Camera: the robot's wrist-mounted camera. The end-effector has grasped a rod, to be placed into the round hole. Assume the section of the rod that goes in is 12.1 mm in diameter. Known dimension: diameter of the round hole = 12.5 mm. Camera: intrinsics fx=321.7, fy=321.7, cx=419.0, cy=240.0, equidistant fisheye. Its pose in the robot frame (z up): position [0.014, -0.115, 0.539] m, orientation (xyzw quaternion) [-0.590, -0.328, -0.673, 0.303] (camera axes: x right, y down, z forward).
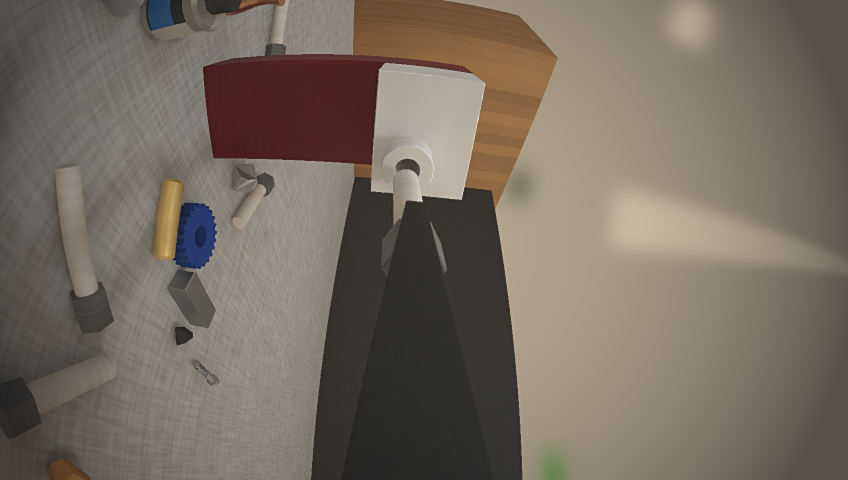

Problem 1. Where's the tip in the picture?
(405, 181)
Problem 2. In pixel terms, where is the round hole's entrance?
(407, 170)
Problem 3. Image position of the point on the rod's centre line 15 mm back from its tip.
(407, 194)
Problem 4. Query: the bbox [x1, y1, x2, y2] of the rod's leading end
[393, 169, 418, 192]
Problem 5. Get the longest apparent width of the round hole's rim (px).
26 px
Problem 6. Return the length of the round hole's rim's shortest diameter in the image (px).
23 px
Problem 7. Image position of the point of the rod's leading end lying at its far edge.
(405, 192)
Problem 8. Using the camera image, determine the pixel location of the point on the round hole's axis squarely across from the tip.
(407, 175)
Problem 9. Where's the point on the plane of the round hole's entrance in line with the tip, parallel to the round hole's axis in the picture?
(405, 175)
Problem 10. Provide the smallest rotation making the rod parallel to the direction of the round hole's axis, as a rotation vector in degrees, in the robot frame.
[3, 0, 3]
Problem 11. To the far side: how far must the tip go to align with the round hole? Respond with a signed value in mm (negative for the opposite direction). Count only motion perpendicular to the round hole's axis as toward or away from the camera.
-2.8
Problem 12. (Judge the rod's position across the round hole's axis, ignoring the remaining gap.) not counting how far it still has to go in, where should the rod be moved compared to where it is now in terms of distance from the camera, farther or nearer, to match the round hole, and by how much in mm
nearer, 2.8 mm
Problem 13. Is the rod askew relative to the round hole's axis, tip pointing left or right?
left
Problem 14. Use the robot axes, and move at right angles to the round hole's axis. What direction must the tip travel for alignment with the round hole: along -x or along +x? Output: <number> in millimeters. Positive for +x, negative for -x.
-2.9
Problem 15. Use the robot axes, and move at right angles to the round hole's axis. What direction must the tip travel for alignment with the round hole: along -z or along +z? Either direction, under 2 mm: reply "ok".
ok
